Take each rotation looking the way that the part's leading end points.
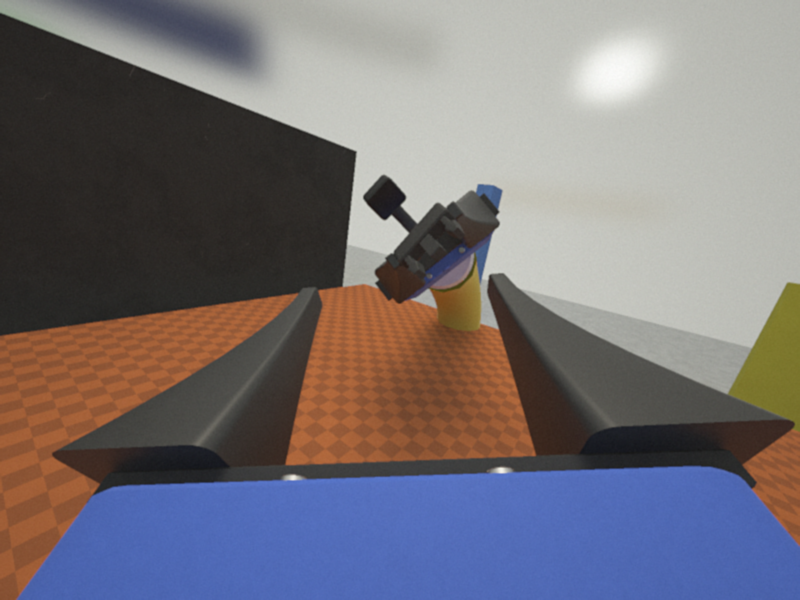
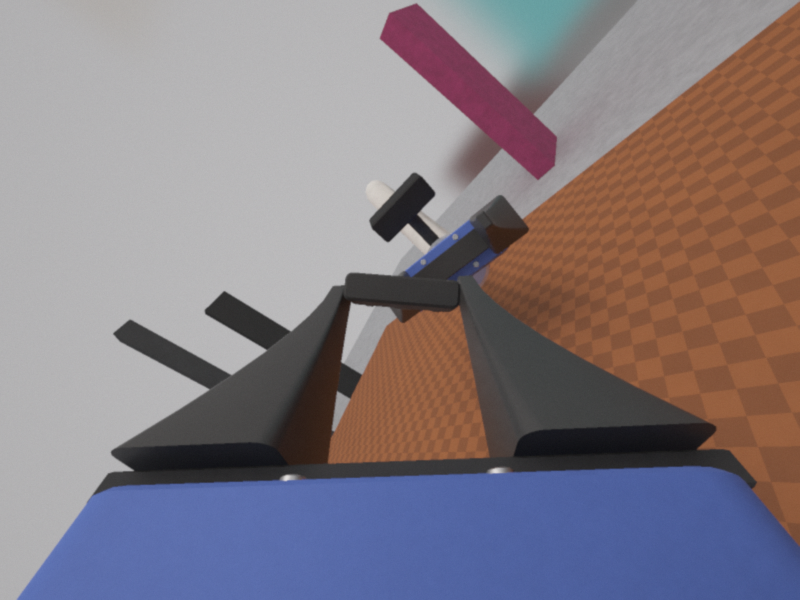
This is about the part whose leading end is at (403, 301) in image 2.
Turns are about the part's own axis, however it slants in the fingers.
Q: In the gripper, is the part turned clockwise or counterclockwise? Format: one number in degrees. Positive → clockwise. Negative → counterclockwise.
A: +9
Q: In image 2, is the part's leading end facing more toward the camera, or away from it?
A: away
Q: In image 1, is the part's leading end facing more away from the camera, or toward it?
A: toward
